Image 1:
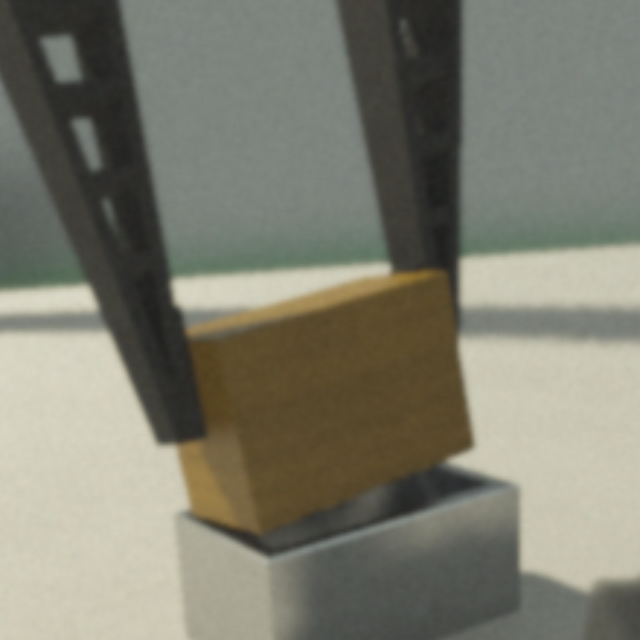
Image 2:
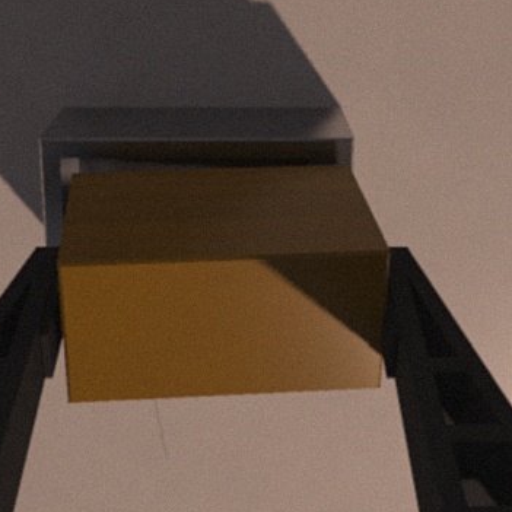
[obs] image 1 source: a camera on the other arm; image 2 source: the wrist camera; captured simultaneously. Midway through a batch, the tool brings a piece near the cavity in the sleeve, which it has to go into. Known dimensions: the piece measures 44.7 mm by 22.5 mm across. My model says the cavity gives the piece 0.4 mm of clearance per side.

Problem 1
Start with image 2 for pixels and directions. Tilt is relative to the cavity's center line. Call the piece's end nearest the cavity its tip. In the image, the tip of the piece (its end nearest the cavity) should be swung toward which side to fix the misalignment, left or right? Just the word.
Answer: right
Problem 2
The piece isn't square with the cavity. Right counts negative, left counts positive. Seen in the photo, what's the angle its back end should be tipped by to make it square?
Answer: 6°
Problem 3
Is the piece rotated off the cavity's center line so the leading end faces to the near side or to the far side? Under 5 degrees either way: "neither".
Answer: Near side
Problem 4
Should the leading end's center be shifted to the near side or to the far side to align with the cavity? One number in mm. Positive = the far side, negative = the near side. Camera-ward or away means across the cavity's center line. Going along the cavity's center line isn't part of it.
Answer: 0.5
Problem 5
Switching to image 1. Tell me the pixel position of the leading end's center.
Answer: (334, 483)
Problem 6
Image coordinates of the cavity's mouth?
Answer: (346, 498)
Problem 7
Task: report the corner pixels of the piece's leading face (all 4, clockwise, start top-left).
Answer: (195, 515), (395, 440), (472, 450), (261, 534)
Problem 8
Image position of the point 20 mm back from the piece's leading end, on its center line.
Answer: (311, 369)
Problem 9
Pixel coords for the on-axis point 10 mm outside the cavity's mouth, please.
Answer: (344, 442)
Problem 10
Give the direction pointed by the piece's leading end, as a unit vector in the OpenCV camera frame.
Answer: [0.22, 0.94, 0.27]
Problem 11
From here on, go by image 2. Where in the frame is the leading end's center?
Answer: (212, 230)
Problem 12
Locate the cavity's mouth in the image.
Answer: (197, 224)
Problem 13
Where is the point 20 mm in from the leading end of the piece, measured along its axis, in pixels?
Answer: (220, 290)
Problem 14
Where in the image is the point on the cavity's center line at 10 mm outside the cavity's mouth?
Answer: (195, 245)
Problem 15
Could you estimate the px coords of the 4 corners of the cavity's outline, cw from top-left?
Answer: (60, 158), (333, 158), (330, 288), (66, 288)
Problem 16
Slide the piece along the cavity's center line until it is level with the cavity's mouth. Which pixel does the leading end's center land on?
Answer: (213, 223)
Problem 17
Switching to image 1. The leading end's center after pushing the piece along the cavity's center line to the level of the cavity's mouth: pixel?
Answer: (335, 501)
